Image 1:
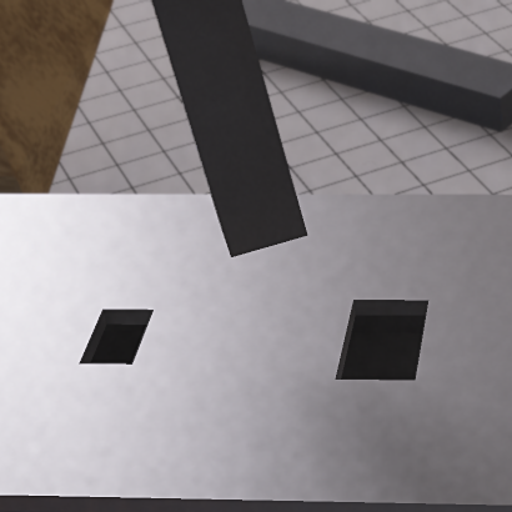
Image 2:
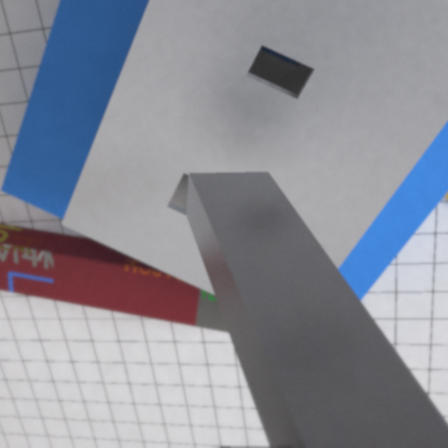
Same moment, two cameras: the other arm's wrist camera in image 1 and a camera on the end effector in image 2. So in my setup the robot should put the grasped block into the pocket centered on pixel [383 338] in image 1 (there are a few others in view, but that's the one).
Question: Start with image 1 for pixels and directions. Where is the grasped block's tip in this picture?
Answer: x=262, y=229

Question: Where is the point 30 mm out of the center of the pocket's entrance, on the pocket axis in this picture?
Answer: x=357, y=112

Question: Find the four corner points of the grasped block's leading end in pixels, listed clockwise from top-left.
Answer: x=219, y=223, x=290, y=203, x=307, y=235, x=231, y=257

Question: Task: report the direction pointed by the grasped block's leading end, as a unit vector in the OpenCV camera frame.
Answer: [0.22, 0.87, 0.45]

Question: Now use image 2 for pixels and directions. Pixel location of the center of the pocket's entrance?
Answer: x=207, y=204

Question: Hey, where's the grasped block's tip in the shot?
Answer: x=226, y=193

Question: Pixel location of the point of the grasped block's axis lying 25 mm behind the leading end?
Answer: x=261, y=260

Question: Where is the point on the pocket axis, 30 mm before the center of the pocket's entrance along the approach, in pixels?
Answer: x=186, y=287

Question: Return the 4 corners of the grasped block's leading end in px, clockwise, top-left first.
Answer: x=188, y=172, x=268, y=171, x=263, y=213, x=186, y=215

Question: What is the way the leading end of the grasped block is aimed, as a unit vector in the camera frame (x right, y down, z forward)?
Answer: [-0.07, -0.44, 0.90]

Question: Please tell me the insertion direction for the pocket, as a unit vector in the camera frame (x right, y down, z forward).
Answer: [0.23, -0.50, 0.83]

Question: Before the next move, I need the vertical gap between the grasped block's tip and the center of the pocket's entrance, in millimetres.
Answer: 15.2

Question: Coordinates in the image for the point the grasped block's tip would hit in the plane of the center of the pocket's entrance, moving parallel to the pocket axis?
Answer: x=234, y=158

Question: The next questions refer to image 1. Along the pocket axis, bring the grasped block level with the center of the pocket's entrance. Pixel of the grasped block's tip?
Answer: x=280, y=336

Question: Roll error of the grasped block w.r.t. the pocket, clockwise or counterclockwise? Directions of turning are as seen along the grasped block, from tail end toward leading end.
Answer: counterclockwise

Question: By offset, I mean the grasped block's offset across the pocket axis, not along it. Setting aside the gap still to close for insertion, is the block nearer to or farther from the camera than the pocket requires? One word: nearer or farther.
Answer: farther

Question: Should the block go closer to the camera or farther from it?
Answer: Closer

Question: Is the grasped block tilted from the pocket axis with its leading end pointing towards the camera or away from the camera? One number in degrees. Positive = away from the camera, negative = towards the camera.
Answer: -17

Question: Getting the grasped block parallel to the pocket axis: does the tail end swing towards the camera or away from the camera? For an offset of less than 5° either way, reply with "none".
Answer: towards

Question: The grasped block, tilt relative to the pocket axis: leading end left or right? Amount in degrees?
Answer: 7° right

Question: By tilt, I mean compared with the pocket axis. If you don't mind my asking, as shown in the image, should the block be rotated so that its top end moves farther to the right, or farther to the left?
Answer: Its top end should move 7° farther to the right.

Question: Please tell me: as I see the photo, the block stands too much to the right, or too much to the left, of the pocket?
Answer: Too much to the left

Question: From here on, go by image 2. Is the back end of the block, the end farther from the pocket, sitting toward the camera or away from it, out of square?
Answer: Toward the camera

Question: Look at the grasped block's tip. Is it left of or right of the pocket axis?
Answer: right
